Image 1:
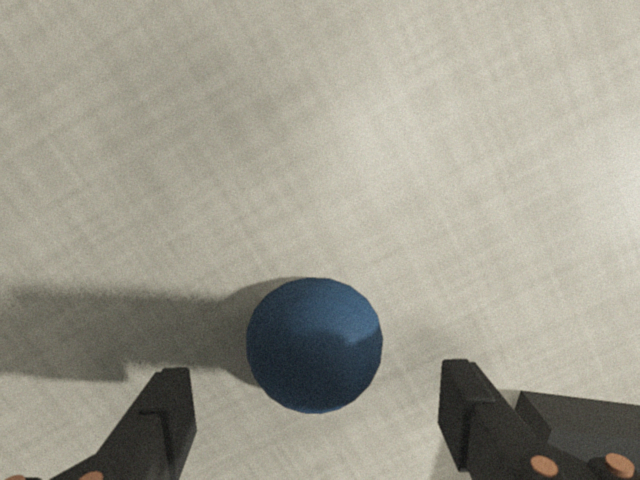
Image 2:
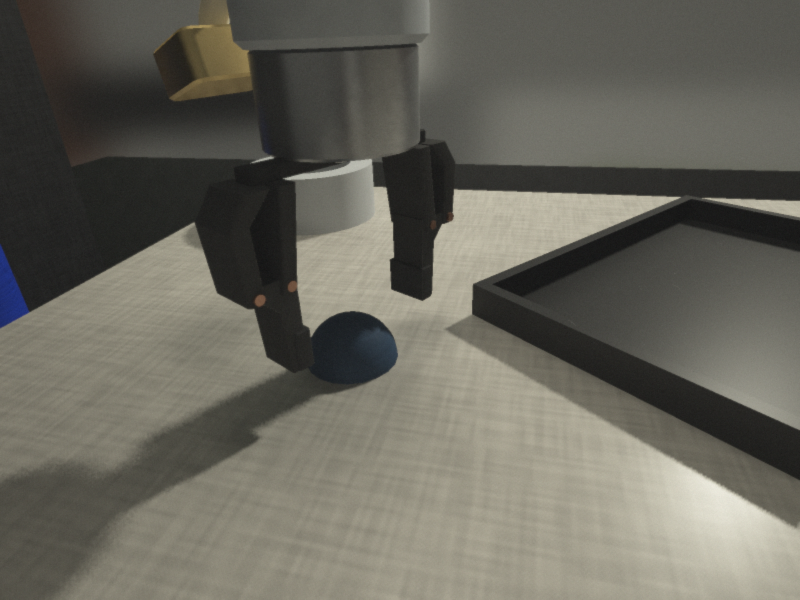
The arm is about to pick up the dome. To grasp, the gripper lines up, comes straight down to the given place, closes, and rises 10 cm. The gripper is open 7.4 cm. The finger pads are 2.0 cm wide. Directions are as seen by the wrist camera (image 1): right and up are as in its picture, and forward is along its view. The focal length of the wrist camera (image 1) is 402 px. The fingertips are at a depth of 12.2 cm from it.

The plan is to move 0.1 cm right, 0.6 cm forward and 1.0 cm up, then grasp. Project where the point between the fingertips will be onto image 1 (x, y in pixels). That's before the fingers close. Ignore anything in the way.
(320, 356)

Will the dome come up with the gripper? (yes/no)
no
